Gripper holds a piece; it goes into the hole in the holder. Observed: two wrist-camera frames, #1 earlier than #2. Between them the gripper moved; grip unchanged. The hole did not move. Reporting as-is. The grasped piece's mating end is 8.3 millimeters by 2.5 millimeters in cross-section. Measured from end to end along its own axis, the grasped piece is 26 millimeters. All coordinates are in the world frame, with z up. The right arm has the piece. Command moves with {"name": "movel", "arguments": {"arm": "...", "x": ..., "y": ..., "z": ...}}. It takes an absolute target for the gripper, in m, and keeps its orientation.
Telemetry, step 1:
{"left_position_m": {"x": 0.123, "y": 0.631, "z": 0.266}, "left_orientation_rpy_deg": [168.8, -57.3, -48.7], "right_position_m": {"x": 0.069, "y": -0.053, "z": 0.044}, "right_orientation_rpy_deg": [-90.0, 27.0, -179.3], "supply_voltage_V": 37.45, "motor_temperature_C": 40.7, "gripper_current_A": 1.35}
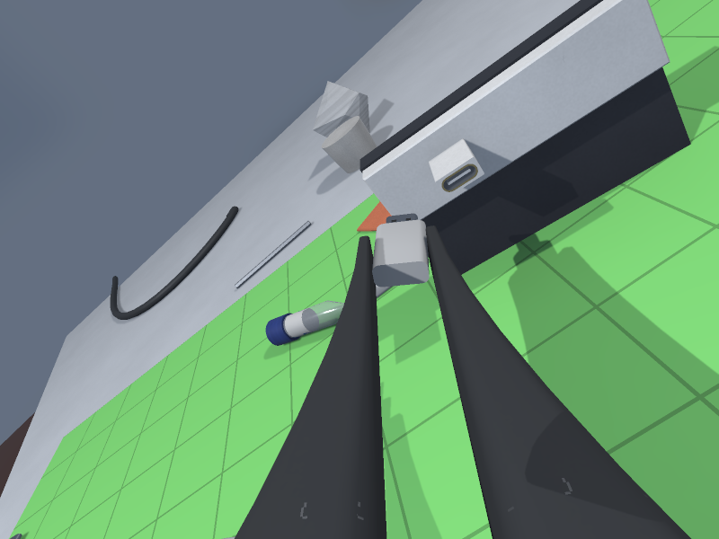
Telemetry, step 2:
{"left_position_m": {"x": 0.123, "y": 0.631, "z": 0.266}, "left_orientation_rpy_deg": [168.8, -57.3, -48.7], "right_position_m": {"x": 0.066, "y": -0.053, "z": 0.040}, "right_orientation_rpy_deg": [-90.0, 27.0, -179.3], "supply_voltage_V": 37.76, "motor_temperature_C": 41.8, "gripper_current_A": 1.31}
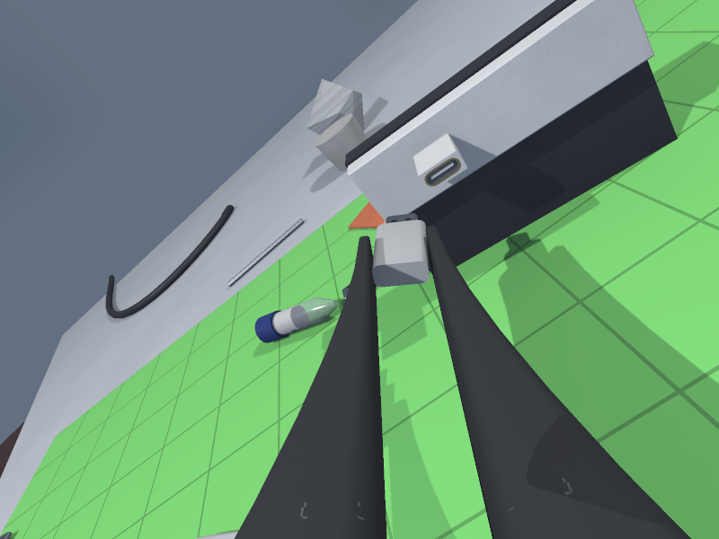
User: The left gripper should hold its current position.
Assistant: {"name": "movel", "arguments": {"arm": "left", "x": 0.123, "y": 0.631, "z": 0.266}}
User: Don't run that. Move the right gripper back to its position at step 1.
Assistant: {"name": "movel", "arguments": {"arm": "right", "x": 0.069, "y": -0.053, "z": 0.044}}
